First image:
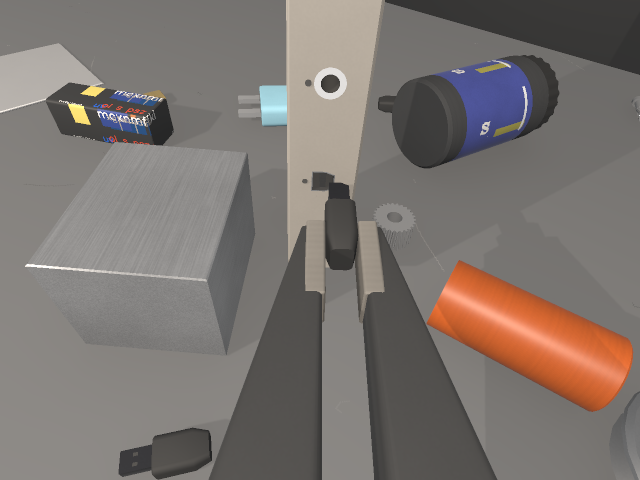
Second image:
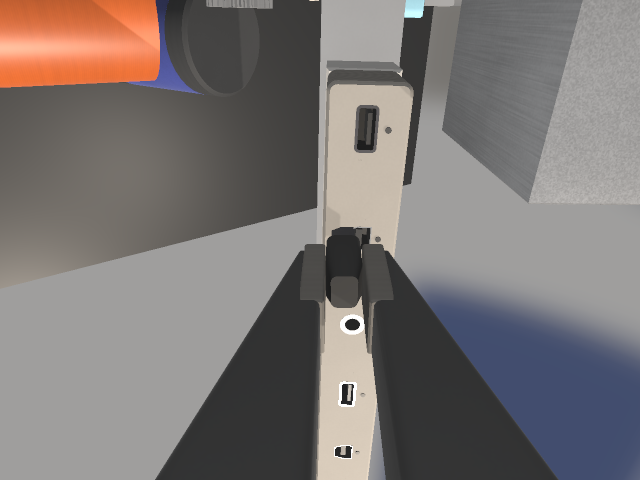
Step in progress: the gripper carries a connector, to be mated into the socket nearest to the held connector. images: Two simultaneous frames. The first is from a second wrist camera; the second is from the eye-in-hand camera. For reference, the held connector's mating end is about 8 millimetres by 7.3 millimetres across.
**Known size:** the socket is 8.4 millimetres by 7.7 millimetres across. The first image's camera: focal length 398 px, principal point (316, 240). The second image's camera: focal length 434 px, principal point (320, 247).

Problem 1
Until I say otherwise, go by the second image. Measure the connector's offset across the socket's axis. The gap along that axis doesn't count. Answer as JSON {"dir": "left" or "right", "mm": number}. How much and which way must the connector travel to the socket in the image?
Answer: {"dir": "right", "mm": 6}
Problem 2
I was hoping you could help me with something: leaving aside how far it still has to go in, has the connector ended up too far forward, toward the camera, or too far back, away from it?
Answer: forward
